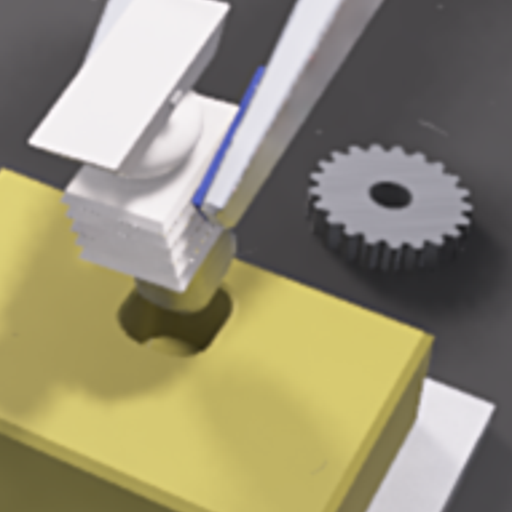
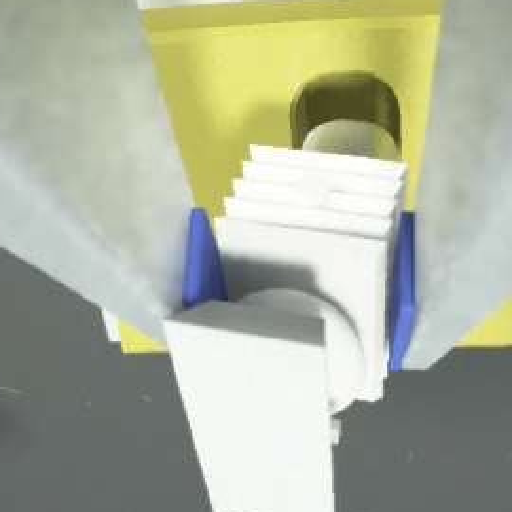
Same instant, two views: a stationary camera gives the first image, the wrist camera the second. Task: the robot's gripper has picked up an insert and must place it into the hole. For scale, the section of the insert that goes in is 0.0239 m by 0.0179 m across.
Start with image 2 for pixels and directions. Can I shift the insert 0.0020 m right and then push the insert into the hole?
Not yet. That move goes the wrong way. Tilt the insert's rear end 8° right and 16° closer to the camera, pivoting on its tip. Roll it 5° counterclockwise, as seen from its rear end. Move the insert 0.0020 m left. Then slide it straight in.
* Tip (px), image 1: (189, 276)
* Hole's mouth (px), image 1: (178, 309)
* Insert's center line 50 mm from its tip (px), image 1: (145, 122)
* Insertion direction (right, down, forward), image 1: [-0.05, 0.87, 0.50]
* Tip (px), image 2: (356, 162)
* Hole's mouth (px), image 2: (348, 139)
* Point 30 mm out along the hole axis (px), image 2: (341, 202)
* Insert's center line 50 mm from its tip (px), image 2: (287, 365)
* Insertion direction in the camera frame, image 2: [0.08, -0.54, 0.84]
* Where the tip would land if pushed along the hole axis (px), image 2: (358, 141)
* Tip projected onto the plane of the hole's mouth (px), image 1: (184, 314)
